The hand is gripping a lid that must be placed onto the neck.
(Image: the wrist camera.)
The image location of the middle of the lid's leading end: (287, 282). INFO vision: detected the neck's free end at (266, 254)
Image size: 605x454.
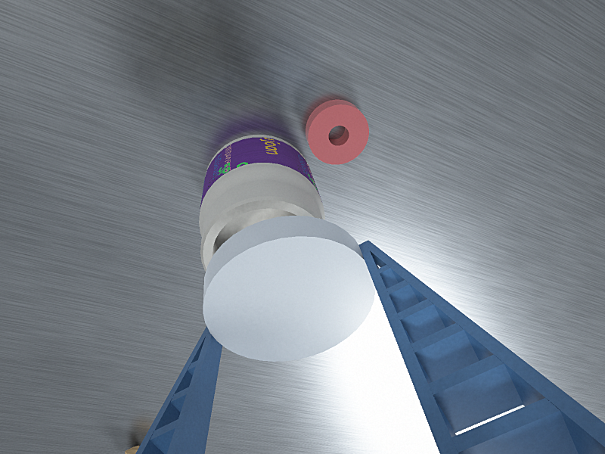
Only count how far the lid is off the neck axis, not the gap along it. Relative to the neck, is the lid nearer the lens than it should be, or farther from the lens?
Nearer
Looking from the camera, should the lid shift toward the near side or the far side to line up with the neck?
Far side
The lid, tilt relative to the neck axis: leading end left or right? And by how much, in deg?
left, 2°
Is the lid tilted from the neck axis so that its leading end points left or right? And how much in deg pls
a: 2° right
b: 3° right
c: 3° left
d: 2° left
d
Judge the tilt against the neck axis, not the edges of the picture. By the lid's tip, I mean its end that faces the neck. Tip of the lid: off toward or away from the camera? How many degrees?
Toward, 3°
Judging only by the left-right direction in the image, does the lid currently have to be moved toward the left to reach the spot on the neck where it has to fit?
Yes
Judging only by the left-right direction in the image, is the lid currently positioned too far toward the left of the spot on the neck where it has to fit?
No
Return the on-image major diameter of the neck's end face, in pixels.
125 px
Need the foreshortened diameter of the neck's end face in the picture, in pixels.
100 px
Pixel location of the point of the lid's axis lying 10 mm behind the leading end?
(291, 302)
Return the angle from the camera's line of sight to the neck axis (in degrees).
36°
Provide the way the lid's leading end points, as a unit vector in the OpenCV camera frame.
[-0.17, -0.57, 0.80]
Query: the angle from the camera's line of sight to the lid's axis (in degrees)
44°
